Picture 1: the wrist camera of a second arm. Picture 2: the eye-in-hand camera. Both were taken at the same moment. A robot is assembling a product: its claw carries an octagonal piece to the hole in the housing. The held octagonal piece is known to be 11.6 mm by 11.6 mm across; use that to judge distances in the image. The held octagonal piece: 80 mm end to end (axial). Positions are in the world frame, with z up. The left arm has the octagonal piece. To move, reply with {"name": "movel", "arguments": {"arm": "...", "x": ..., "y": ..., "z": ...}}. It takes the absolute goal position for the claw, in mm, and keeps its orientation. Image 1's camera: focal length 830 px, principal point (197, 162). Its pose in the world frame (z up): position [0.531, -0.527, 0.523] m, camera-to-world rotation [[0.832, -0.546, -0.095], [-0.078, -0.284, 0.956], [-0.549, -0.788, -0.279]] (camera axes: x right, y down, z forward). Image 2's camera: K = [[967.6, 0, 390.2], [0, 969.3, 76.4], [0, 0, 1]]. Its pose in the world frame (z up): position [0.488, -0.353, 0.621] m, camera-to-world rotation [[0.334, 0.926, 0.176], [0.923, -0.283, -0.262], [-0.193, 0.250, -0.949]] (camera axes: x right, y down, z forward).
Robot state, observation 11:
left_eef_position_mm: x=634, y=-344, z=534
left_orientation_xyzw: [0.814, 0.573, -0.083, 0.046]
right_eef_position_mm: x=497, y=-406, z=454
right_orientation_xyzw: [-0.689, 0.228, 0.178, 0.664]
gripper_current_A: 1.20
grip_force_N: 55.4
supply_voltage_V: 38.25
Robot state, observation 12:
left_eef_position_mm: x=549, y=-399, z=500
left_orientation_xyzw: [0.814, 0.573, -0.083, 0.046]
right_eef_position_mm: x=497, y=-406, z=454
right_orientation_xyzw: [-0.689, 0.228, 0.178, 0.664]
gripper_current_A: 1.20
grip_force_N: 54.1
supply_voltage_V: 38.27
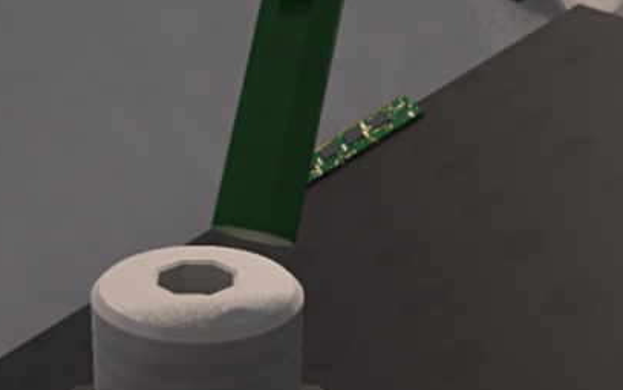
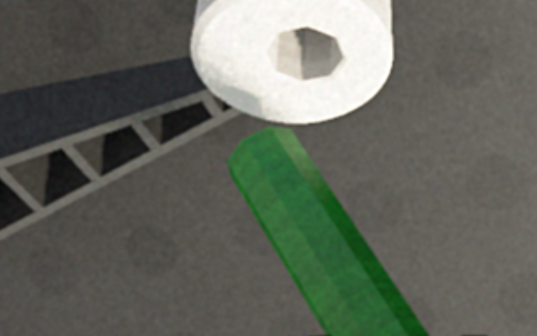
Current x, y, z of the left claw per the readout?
x=549, y=-399, z=500
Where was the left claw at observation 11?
x=634, y=-344, z=534
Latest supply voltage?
38.27 V
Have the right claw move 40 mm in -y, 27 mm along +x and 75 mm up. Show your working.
Now at x=497, y=-406, z=454
Move by x=27, y=-40, z=75
x: 497 + 27 = 524
y: -406 - 40 = -446
z: 454 + 75 = 529
So: {"name": "movel", "arguments": {"arm": "right", "x": 524, "y": -446, "z": 529}}
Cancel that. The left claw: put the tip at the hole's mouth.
{"name": "movel", "arguments": {"arm": "left", "x": 537, "y": -388, "z": 495}}
